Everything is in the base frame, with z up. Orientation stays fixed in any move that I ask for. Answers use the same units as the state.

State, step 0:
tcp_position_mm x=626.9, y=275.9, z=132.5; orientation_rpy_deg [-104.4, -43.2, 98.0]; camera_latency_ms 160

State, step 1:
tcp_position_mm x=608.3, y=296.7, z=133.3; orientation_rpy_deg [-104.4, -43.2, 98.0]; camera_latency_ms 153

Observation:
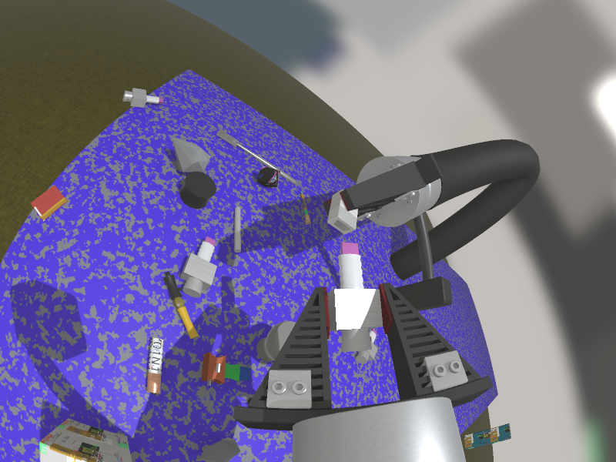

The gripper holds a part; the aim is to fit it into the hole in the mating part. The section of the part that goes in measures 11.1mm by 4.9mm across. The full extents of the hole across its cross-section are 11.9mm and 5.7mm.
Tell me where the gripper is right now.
x=608.3, y=296.7, z=133.3
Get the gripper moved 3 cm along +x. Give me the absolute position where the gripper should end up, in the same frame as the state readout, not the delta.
x=638.3, y=296.7, z=133.3
